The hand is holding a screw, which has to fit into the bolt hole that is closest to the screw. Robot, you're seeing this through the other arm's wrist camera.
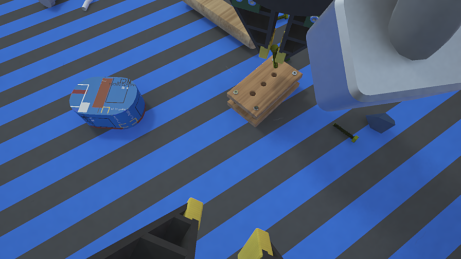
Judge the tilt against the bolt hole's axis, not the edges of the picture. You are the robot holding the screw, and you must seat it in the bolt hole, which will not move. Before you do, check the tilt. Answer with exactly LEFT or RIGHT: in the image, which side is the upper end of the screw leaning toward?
LEFT
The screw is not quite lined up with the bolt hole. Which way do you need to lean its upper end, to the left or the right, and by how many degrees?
To the right, 10°
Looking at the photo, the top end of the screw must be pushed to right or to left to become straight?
right
